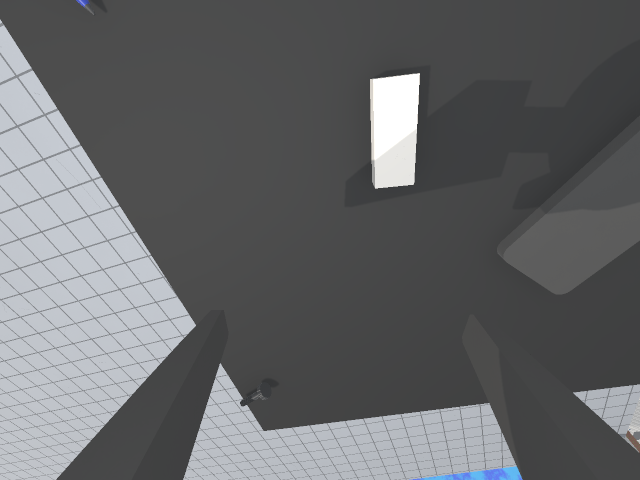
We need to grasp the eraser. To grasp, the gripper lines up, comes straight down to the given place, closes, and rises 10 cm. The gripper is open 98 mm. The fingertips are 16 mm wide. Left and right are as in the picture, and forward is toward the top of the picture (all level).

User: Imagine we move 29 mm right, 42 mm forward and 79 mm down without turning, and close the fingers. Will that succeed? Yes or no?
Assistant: Yes

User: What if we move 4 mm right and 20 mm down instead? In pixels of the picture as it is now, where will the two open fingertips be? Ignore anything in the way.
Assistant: (246, 290) and (455, 294)

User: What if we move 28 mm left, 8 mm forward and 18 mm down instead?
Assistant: (173, 279) and (390, 282)

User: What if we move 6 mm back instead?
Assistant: (228, 331) and (462, 336)

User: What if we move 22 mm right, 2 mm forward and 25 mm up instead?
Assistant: (269, 374) and (567, 379)

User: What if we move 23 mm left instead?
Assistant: (170, 320) and (409, 325)

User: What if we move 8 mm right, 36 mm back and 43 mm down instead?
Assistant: (269, 313) and (433, 316)

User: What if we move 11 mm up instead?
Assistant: (217, 342) and (477, 346)
